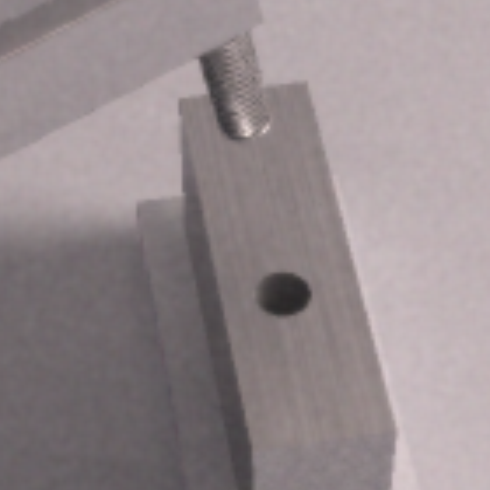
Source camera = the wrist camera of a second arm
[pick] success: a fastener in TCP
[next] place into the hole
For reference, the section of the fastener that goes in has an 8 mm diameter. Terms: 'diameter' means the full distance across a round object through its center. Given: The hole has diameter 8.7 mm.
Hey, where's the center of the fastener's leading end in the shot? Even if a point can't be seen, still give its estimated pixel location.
[246, 123]

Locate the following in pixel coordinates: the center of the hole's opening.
[282, 294]

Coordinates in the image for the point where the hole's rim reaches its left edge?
[254, 294]

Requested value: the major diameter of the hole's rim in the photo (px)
57

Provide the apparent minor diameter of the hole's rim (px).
44

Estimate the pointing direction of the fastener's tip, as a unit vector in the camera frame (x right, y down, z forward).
[0.23, 0.51, 0.83]

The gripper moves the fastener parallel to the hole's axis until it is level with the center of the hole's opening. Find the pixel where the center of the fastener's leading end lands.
[246, 237]

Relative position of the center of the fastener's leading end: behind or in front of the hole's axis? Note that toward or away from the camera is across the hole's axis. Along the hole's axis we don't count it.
Behind

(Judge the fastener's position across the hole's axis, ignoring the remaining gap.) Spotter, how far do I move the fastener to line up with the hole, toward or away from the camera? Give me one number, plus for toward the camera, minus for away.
+11 mm

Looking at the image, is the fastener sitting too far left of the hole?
Yes

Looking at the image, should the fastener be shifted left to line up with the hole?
No

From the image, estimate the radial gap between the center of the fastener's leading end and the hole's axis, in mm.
13
